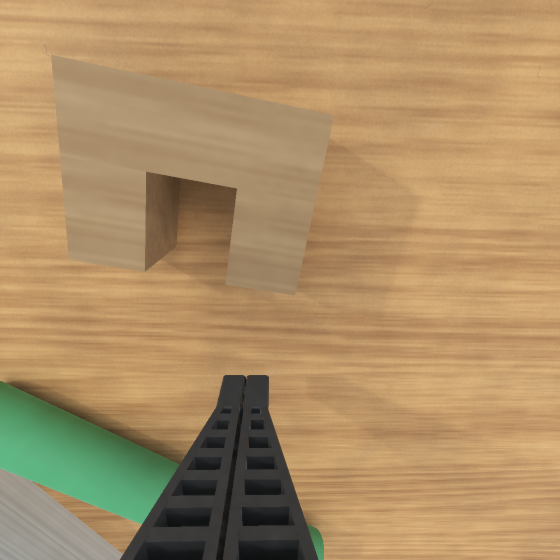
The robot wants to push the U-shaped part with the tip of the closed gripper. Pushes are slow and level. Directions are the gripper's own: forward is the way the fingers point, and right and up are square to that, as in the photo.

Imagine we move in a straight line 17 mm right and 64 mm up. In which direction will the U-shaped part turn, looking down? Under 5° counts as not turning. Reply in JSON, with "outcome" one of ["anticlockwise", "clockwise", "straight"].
{"outcome": "anticlockwise"}

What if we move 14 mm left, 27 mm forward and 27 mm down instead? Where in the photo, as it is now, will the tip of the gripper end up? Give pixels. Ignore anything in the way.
(225, 392)

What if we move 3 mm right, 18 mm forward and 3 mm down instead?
(256, 365)
